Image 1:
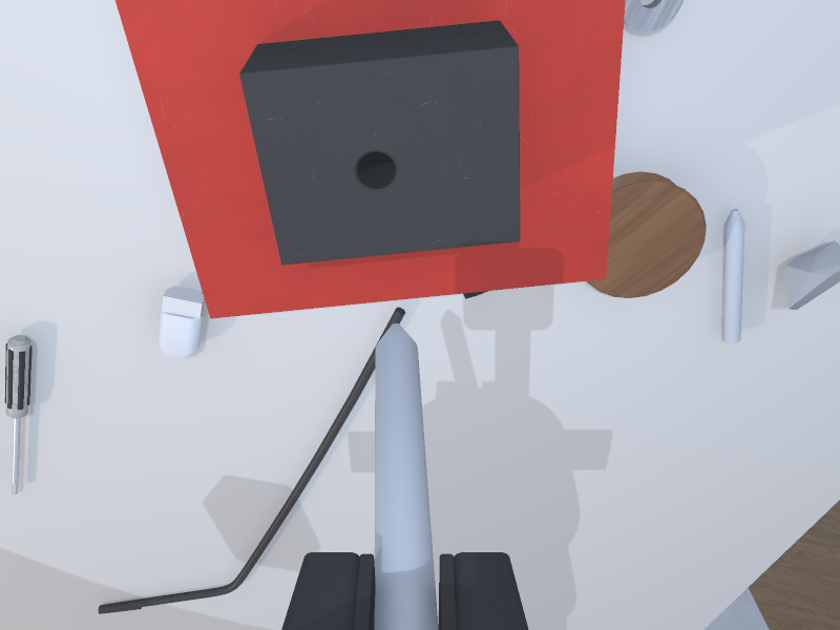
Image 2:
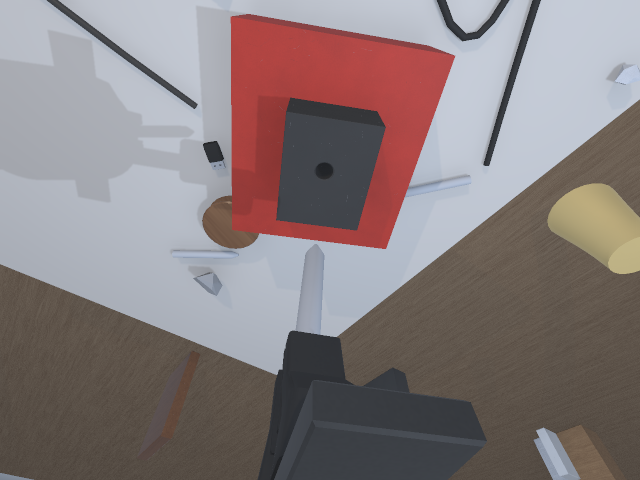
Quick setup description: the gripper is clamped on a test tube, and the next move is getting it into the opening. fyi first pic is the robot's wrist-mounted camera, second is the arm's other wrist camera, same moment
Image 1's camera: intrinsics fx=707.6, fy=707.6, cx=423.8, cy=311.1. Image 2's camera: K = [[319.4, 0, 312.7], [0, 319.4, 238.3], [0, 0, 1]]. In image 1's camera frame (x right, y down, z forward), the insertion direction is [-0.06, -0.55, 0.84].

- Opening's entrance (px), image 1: (376, 171)
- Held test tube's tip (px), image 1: (395, 327)
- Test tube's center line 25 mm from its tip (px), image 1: (398, 398)
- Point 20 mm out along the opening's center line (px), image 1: (376, 196)
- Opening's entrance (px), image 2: (324, 171)
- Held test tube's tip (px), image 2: (315, 245)
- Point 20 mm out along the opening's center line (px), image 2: (324, 183)
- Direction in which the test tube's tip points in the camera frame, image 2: [0.06, -0.58, 0.81]
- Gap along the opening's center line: 86.3 mm
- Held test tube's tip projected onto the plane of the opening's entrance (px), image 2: (316, 175)
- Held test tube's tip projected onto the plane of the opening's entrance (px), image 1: (389, 184)

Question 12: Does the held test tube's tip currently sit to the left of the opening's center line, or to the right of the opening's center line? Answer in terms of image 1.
Right

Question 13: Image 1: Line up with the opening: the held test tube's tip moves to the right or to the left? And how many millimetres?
4.4 mm left

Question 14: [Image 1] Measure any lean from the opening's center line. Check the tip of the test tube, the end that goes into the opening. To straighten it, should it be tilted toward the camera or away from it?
Away from it

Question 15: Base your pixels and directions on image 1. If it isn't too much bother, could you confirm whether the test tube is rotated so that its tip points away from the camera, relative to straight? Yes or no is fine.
No

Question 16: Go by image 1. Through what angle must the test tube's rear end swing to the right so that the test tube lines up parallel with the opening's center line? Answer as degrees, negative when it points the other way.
0

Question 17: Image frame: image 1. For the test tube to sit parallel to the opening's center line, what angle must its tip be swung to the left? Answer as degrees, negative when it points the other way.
0

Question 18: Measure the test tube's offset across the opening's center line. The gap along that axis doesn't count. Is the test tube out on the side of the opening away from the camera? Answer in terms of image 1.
Yes
